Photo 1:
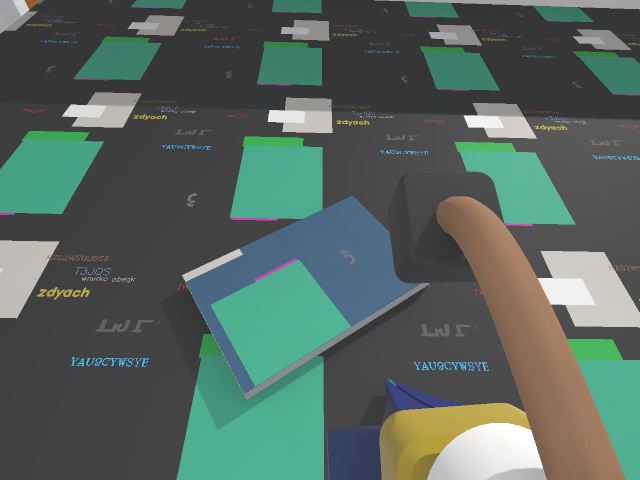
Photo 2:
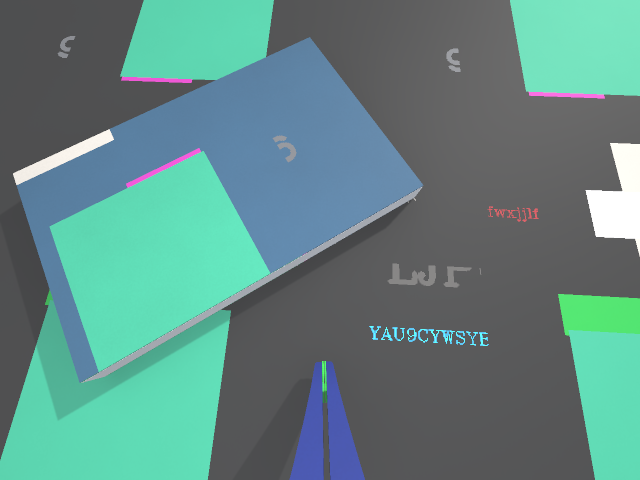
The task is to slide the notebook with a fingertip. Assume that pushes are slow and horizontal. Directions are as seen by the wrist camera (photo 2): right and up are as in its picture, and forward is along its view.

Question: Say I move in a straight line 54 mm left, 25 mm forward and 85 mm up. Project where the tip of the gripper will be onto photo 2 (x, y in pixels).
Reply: (210, 165)

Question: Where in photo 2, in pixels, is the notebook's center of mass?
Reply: (220, 186)

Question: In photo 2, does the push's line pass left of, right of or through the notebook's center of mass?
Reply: Through it

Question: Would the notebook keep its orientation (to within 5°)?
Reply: Yes.

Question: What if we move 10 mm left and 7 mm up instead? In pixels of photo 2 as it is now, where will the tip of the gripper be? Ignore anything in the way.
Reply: (299, 349)

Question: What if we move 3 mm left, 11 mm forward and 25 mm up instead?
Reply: (317, 297)
